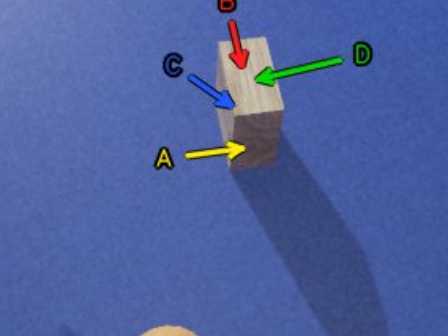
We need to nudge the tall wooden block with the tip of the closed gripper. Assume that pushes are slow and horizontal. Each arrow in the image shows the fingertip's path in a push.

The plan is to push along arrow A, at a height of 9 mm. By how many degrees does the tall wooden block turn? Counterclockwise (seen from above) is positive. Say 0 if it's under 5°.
28
